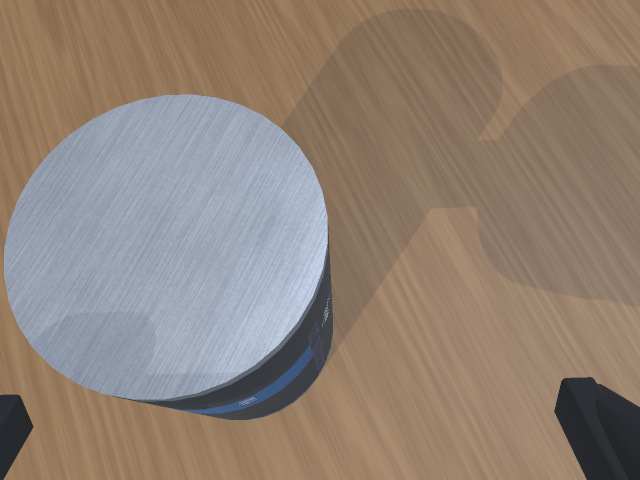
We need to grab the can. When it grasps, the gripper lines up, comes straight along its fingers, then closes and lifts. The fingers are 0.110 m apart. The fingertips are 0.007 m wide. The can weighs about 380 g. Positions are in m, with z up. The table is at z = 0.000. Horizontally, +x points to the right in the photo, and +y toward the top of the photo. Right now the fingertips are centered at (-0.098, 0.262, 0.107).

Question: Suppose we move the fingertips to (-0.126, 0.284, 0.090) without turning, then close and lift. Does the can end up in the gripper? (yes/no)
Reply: yes
